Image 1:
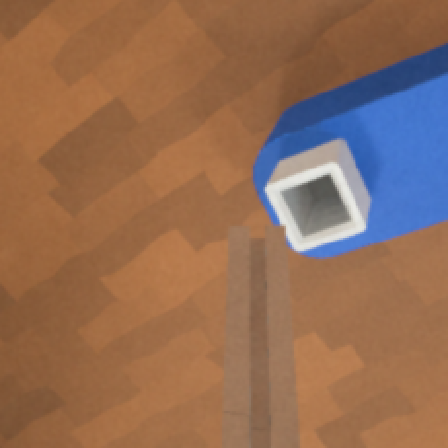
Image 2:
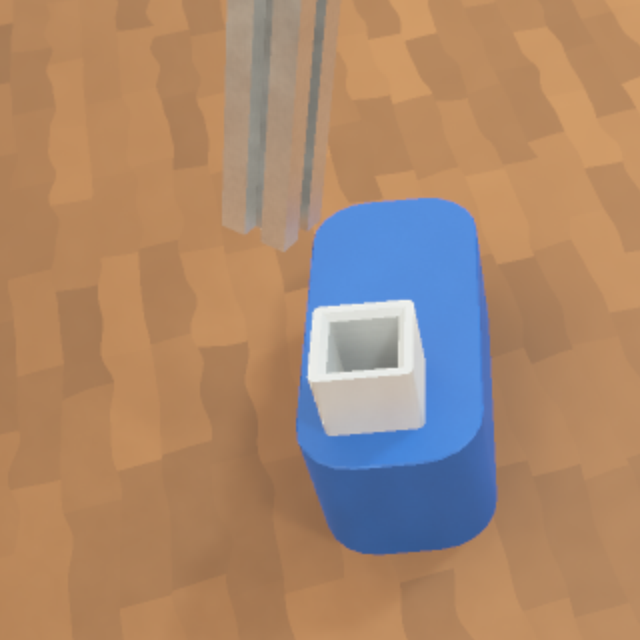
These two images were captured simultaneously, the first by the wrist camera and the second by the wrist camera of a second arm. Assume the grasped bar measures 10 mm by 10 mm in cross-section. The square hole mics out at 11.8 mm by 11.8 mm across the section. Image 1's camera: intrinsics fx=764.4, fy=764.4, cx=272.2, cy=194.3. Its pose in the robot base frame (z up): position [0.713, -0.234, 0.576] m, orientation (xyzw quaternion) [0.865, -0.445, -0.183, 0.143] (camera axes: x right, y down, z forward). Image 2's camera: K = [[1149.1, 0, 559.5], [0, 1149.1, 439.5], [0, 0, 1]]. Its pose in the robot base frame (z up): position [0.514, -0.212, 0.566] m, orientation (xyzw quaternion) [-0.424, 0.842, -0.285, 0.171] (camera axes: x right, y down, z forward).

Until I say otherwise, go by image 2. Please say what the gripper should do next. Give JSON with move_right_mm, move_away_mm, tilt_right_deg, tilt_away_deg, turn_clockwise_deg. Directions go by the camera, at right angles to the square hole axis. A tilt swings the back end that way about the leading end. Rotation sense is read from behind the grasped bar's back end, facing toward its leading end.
{"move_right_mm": 8.2, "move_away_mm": 1.6, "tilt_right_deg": -17, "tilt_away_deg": -2, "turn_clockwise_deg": -26}
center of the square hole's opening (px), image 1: [315, 208]
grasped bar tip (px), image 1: [257, 247]
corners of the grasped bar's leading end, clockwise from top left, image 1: [228, 225], [285, 224], [285, 267], [230, 268]
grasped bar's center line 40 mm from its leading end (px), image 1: [260, 437]
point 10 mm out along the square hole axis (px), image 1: [308, 229]
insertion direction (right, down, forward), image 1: [0.19, -0.41, 0.89]
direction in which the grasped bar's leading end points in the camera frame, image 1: [-0.03, -0.59, 0.81]
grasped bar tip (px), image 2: [271, 222]
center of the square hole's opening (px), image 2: [361, 339]
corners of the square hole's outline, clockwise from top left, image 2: [328, 317], [398, 311], [396, 362], [324, 369]
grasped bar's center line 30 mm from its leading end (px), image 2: [283, 24]
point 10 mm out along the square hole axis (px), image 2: [350, 296]
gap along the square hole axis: 28.9 mm
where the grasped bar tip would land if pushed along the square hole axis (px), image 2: [314, 359]
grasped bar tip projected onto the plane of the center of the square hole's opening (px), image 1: [285, 183]
